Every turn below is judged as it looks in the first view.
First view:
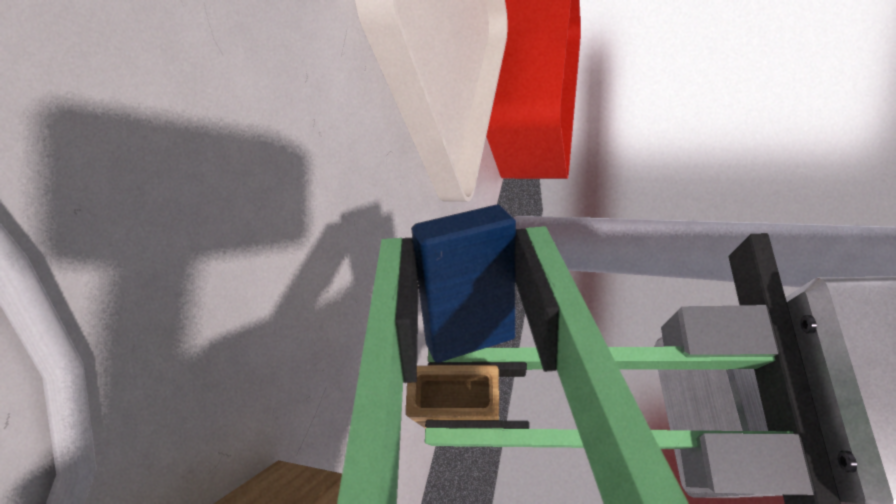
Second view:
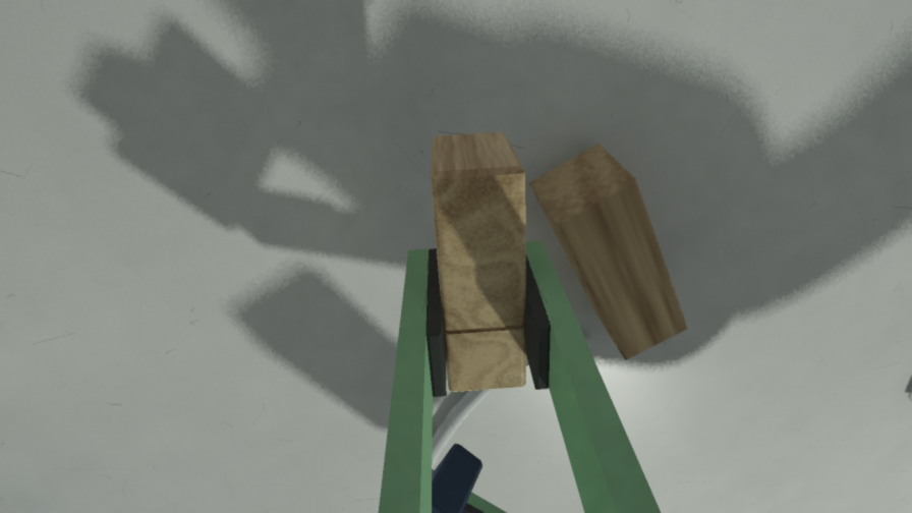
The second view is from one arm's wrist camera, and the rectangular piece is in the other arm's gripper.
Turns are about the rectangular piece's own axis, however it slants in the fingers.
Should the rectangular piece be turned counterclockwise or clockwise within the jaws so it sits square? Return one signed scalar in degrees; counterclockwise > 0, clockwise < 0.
-17
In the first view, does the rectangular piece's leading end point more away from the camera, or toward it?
Away
